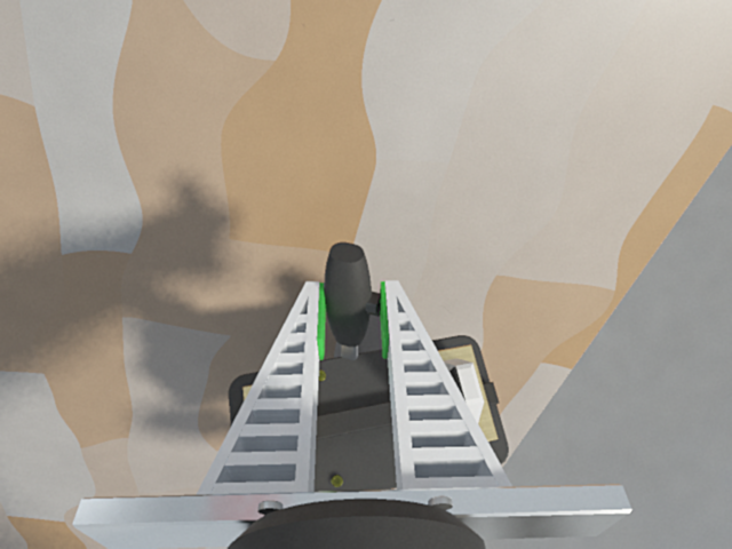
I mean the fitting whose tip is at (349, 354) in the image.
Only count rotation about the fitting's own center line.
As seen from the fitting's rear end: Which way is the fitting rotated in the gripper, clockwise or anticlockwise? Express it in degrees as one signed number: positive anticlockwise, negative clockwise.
-19
